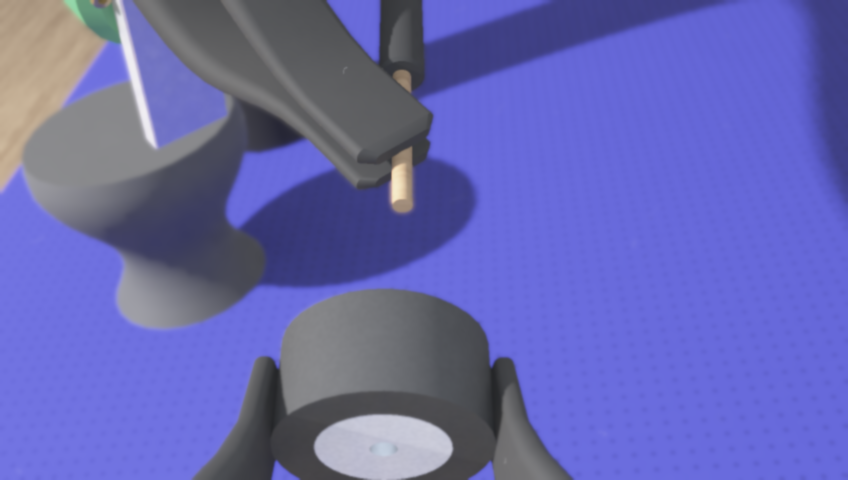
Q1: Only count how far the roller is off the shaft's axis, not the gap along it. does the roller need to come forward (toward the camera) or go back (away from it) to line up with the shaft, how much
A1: forward, 9.6 mm
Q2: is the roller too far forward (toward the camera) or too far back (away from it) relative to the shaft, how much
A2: too far back, 9.6 mm
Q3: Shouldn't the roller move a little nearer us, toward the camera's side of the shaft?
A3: Yes
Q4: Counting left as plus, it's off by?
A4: 2.6 mm
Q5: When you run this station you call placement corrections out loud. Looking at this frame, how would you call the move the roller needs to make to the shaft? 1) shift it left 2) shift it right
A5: 2
